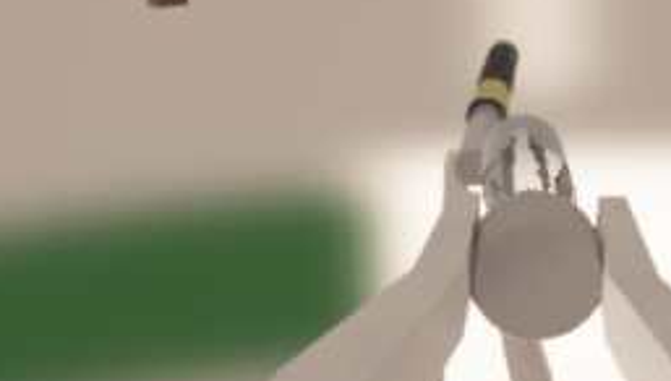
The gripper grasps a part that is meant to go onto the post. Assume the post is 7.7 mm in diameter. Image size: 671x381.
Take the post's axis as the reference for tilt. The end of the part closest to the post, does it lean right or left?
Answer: It leans left.
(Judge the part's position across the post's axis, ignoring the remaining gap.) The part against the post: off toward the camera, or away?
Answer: toward the camera
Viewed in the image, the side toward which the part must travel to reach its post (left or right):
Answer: Left
